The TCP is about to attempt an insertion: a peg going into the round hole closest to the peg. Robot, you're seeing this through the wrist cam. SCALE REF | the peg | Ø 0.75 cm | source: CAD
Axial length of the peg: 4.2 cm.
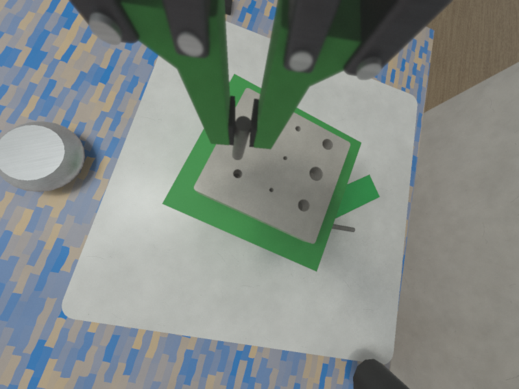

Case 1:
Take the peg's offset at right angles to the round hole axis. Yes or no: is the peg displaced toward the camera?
No

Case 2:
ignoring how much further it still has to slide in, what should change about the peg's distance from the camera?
make it closer

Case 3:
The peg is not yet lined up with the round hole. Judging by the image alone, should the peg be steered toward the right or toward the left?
Toward the right
